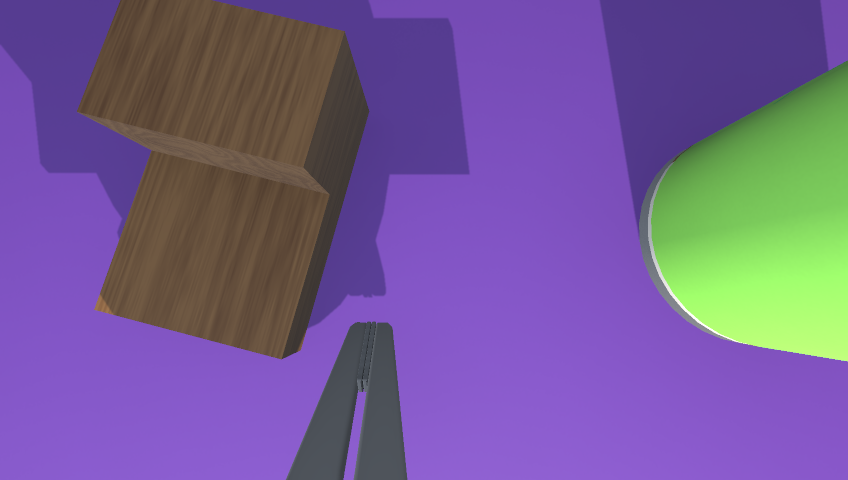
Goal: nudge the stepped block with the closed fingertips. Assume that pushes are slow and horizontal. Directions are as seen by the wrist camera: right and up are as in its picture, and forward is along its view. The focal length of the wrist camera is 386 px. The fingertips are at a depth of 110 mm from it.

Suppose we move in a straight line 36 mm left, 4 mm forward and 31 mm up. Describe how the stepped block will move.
It slides, and turns clockwise by about 25° (seen from above).

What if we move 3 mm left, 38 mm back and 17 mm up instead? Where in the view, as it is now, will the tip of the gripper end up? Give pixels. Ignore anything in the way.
(330, 283)

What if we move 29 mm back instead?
(353, 358)
